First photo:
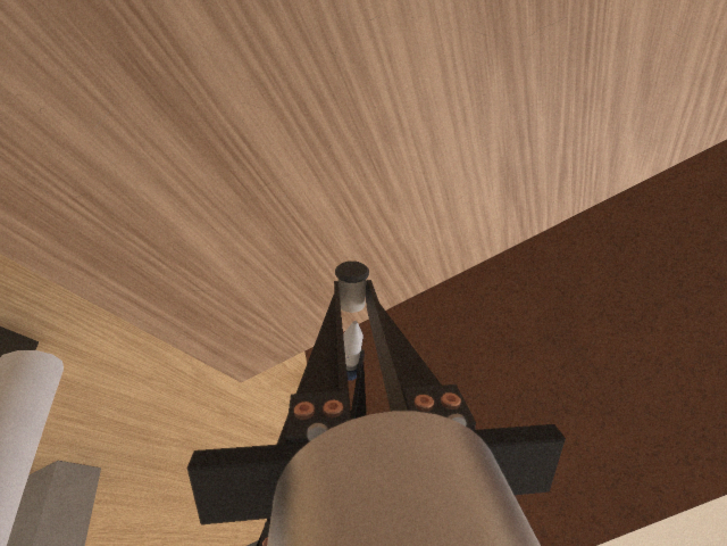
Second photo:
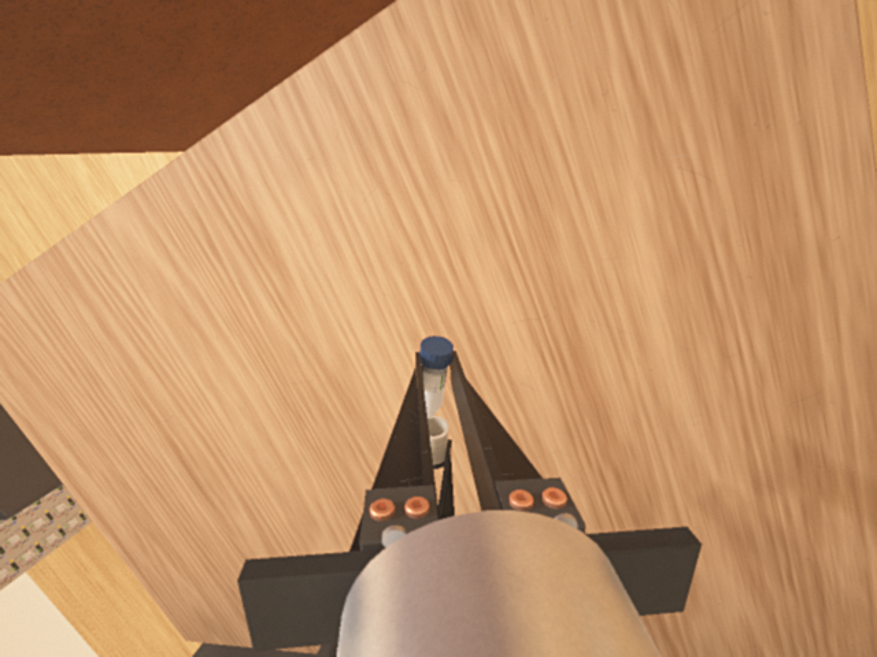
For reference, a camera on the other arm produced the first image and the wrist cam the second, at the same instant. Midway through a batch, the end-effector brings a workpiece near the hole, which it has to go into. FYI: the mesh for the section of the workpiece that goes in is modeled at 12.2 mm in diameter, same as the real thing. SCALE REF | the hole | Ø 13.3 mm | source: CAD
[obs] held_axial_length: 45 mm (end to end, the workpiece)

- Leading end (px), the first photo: (355, 322)
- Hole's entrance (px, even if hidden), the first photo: (351, 303)
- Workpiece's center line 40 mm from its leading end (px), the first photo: (349, 366)
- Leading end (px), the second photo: (428, 416)
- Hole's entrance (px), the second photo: (433, 426)
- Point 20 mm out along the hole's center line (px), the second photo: (434, 399)
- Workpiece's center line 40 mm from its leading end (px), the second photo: (436, 354)
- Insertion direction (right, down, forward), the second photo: [-0.02, 0.81, 0.58]
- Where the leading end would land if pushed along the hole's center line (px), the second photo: (428, 431)
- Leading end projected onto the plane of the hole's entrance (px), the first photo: (355, 307)

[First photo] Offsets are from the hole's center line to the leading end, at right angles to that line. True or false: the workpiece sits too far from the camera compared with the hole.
False

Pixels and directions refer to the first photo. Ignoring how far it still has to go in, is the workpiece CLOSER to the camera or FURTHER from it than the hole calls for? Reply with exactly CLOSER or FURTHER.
CLOSER

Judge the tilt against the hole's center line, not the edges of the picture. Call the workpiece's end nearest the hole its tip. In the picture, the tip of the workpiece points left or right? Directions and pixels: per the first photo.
right

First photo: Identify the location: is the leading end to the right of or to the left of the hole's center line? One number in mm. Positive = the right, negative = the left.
2.5

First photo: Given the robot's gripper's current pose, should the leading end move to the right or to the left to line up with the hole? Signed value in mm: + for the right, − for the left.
-2.5

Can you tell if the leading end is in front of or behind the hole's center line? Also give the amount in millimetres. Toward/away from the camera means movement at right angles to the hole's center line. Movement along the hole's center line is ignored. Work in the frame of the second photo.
In front, 3.5 mm
